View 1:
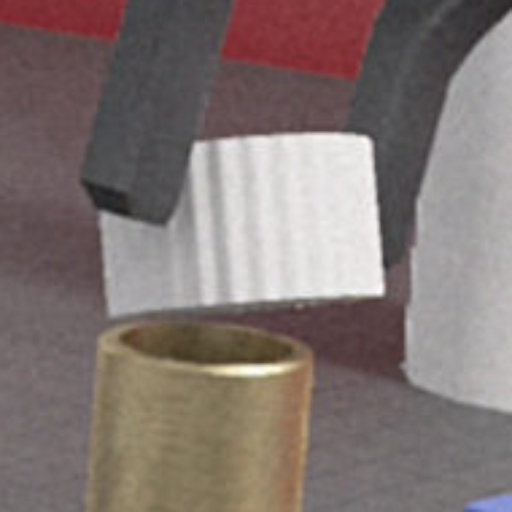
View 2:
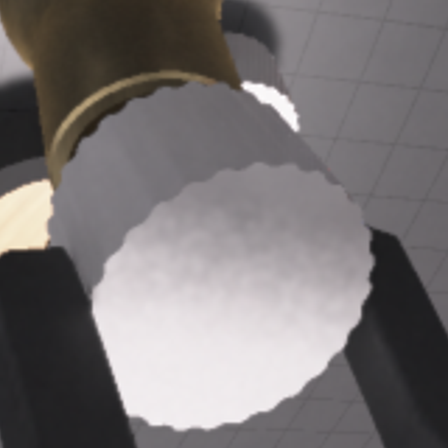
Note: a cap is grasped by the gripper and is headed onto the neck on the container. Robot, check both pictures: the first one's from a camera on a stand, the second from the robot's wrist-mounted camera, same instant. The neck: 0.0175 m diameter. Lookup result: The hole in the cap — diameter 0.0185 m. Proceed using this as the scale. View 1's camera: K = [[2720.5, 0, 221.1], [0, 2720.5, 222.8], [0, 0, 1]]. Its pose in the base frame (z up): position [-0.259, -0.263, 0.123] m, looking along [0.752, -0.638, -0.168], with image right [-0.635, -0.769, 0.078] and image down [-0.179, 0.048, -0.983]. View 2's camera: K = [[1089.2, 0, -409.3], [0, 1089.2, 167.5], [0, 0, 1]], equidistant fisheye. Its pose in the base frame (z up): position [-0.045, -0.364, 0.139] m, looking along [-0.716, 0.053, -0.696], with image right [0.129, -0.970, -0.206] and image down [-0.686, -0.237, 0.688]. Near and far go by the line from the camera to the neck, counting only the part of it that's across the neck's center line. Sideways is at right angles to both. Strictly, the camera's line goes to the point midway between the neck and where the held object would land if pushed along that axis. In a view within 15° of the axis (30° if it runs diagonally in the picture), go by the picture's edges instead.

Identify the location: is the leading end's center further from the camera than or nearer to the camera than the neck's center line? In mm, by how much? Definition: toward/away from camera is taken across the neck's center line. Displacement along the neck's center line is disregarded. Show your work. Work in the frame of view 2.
View 2: leading end at [180, 213], neck at [155, 162]
View 1: leading end at [245, 305], neck at [206, 343]
Let g be the gap along the axis, d the offset away from view 2's camera, and s the offset to the right in view 2
s ≈ 1.1 mm
In view 2 it looks 4.3 mm out along the axis: 0.7 g + 0.71 d - 0.01 s = 4.3
In view 1 it looks 3.3 mm out along the axis: 0.98 g - 0.04 d + 0.21 s = 3.3
Solving: g = 3.2 mm, d = 2.9 mm
=> Further, 2.9 mm
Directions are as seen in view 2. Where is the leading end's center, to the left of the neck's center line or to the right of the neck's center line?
Right
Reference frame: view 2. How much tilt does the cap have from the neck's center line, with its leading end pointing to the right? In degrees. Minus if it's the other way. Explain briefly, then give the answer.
Leading end at [180, 213]
10 mm back along its center line: [223, 286]
If it were straight, that would be at [201, 313]
The difference has a component of 26.3 px to the right
At about 13.54 px/mm, that's 26.3 / 13.54 = 1.9 mm
Its back end leans asin(1.9 / 10) = 11° that way, so its leading end points to the left
=> -11
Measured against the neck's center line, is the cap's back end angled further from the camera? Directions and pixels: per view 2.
No
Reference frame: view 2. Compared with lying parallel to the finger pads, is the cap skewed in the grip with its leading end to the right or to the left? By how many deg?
Right, 9°
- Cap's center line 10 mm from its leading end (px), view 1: [235, 183]
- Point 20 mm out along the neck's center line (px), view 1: [225, 99]
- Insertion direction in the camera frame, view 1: [-0.08, 0.98, 0.17]
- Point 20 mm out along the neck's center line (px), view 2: [196, 371]
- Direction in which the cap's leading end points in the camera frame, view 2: [0.14, -0.47, 0.87]
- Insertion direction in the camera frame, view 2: [0.21, -0.69, 0.70]
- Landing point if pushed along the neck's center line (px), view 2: [173, 183]
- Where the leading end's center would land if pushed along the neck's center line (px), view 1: [242, 345]
